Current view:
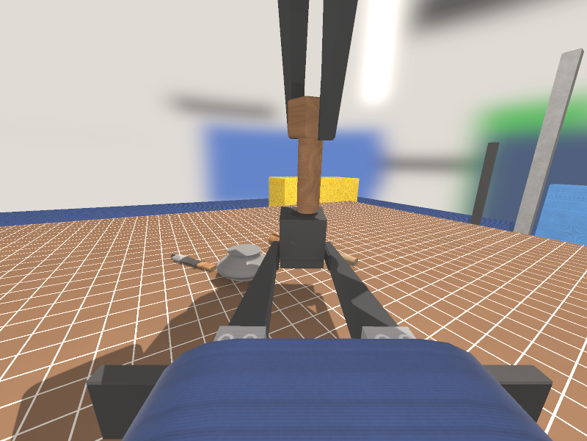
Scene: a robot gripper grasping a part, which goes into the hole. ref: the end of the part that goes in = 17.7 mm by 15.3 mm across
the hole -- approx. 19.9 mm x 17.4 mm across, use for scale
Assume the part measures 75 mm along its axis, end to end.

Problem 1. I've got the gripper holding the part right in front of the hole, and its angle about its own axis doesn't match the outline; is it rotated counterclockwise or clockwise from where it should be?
It's rotated 29° counterclockwise from where it should be.

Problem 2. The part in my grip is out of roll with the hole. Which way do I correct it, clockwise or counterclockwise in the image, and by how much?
Clockwise, by 29°.

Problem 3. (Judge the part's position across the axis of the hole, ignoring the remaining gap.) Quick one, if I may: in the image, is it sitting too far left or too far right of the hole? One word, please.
right

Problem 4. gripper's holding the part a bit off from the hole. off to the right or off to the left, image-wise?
to the right

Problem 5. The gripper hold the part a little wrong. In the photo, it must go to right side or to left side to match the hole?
Left side
